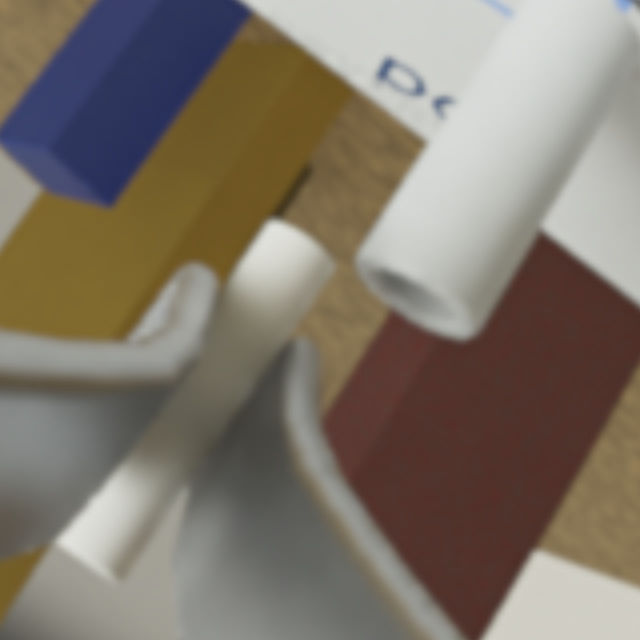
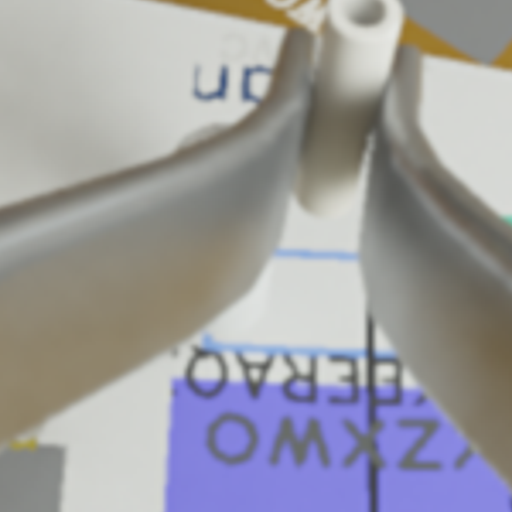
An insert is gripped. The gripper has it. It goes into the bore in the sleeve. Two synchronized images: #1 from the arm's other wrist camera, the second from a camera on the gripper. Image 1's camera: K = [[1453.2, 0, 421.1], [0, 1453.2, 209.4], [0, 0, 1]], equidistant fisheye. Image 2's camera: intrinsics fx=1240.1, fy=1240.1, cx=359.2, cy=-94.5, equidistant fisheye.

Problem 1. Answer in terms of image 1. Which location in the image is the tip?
(301, 247)
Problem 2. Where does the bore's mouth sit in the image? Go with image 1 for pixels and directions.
(414, 299)
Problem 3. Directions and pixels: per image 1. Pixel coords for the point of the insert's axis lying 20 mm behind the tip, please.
(165, 444)
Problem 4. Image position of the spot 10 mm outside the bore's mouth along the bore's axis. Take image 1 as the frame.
(354, 394)
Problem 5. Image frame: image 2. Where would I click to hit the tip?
(324, 192)
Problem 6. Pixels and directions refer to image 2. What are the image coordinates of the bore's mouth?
(226, 166)
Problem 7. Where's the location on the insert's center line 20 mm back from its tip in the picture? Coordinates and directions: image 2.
(348, 84)
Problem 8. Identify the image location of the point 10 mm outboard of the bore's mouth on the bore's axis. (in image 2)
(229, 116)
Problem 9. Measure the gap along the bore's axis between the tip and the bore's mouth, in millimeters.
3 mm
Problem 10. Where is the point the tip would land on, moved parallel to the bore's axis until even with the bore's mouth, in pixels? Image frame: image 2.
(322, 206)
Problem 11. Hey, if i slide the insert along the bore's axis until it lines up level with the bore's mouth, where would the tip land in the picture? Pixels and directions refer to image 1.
(320, 219)
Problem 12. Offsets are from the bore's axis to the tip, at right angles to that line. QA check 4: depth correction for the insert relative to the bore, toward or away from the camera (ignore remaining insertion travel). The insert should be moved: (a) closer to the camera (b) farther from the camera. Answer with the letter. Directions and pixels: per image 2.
b
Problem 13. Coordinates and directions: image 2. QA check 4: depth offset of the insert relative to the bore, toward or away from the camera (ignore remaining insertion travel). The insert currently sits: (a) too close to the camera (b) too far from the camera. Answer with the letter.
a
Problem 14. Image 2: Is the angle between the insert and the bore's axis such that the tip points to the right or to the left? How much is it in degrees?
Left, 1°
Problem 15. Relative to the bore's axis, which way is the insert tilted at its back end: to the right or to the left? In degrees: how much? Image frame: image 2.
Right, 1°
